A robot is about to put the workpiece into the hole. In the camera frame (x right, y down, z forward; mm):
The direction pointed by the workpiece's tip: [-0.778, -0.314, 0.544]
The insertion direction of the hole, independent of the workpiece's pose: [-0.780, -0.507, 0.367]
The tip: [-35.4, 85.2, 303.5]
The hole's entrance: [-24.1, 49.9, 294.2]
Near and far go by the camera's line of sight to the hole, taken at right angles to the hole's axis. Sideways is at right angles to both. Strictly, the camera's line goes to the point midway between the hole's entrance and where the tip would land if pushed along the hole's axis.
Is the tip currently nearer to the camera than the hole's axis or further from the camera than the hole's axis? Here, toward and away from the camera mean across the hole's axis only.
Further

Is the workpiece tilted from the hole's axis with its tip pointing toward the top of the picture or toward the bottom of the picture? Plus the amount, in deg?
6° down

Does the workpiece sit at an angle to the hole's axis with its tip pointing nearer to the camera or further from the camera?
Further

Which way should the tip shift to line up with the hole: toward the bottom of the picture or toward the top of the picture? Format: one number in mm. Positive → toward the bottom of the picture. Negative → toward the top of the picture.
-31.6
